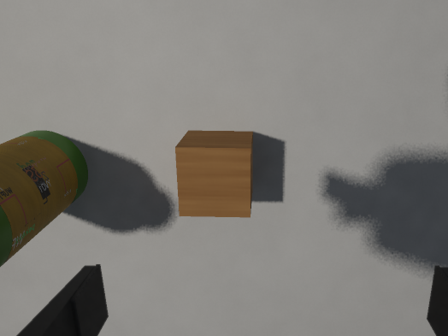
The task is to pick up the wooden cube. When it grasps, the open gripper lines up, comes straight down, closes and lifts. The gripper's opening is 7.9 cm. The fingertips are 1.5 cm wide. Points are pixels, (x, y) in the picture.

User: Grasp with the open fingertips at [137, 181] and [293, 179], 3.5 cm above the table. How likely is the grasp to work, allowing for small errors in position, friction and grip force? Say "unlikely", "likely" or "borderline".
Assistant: borderline
